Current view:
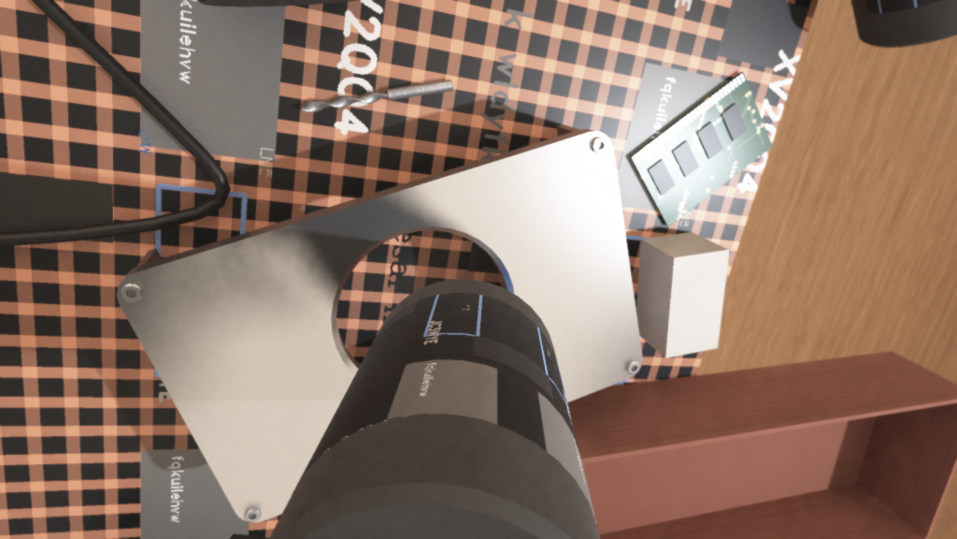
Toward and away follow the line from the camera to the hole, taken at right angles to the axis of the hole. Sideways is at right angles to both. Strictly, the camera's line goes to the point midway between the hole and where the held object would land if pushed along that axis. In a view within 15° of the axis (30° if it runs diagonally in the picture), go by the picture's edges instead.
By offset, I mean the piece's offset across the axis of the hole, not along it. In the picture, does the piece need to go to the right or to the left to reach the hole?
It needs to go to the left.
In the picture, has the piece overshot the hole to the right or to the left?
It has overshot to the right.
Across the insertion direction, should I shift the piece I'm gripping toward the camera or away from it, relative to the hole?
I should shift it toward the camera.
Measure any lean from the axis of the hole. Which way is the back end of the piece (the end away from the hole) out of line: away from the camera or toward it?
Toward it
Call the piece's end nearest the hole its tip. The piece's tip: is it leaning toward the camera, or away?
away
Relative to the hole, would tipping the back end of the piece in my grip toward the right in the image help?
Yes
